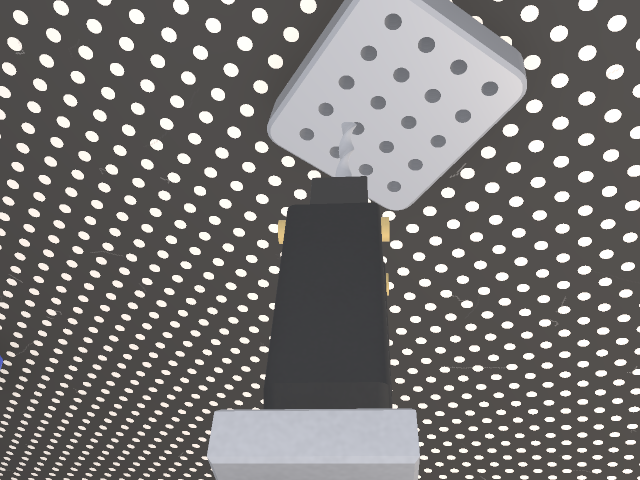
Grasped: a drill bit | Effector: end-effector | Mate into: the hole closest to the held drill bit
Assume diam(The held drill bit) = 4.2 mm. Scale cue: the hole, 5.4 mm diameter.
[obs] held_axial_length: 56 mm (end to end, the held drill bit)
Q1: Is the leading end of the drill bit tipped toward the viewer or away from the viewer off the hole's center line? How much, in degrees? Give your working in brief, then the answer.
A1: If it were straight, the drill bit would be seen about 34° from end-on
It's seen about 37° from end-on
Its back end leans 37 - 34 = 3° away from the viewer, so its leading end points toward the viewer
Final answer: 3° toward

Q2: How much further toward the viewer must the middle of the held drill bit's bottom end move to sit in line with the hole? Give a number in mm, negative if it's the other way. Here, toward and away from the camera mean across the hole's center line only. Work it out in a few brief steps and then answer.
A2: Leading end at (349, 124), hole at (368, 53)
Gap along the axis ≈ 39.4 mm
Pushed straight in, it lands at (361, 56)
Its miss has a component of 4.0 px away from the viewer
Scale that way ≈ 2.85 px/mm
Offset = 4.0 / 2.85 = 1.4 mm
Final answer: 1.4

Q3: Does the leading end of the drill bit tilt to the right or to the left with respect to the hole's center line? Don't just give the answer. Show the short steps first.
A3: Leading end at (349, 124)
20 mm back along its center line: (344, 171)
If it were straight, that would be at (341, 167)
The difference has a component of 3.5 px to the right
At about 3.84 px/mm, that's 3.5 / 3.84 = 0.9 mm
Its back end leans asin(0.9 / 20) = 3° that way, so its leading end points to the left
Final answer: Left
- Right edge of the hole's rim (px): (377, 54)
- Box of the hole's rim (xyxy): [360, 45, 377, 61]
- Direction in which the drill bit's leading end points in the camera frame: [0.10, -0.74, 0.67]
